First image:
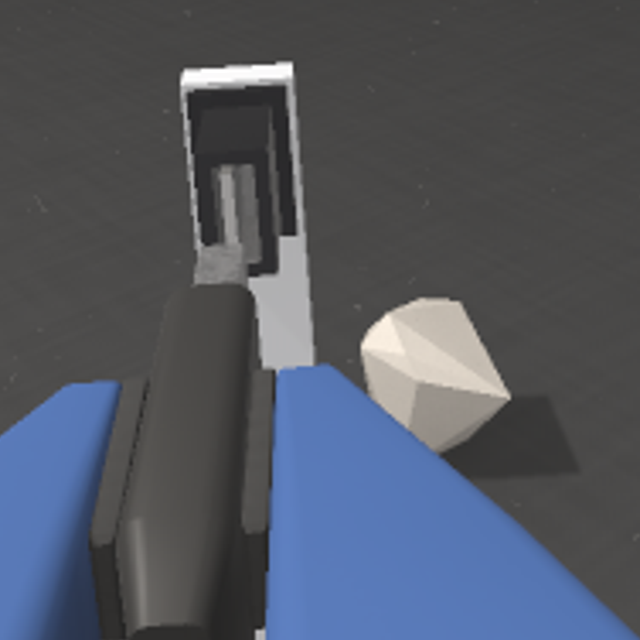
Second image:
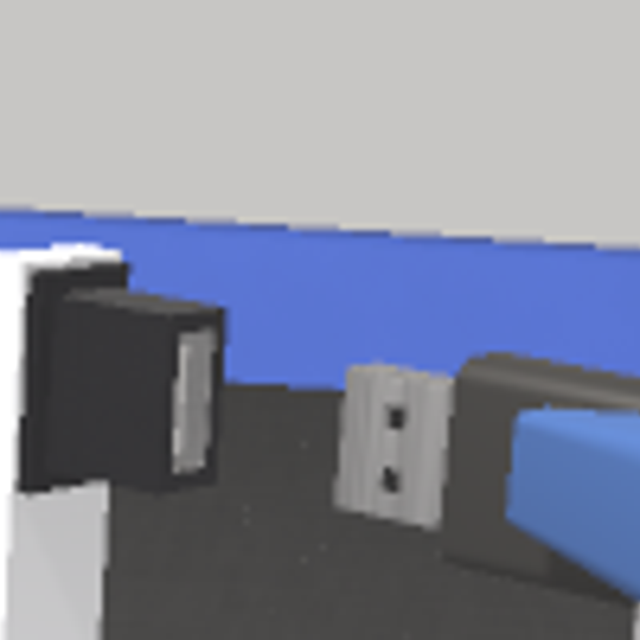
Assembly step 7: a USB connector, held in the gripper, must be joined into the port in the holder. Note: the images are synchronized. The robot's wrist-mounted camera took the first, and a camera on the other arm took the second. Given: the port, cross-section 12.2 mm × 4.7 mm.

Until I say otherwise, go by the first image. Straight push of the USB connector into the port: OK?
Yes. It's lined up and straight, so guide it straight in.
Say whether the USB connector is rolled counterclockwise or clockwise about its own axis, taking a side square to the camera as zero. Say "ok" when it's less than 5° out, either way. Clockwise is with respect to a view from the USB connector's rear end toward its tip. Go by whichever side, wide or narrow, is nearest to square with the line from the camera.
counterclockwise
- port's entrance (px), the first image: (236, 215)
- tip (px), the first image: (227, 297)
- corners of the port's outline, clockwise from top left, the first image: (211, 167), (253, 164), (261, 262), (220, 265)
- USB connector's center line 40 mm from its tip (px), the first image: (188, 601)
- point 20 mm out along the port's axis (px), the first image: (225, 309)
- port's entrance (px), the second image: (192, 401)
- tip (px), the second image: (355, 434)
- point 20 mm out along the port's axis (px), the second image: (377, 438)
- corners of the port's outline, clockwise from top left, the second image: (180, 334), (214, 329), (204, 467), (171, 473)
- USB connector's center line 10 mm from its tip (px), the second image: (451, 454)
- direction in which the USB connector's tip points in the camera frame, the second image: [-0.74, -0.26, 0.62]
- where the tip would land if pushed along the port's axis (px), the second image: (192, 402)
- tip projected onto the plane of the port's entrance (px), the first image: (236, 216)
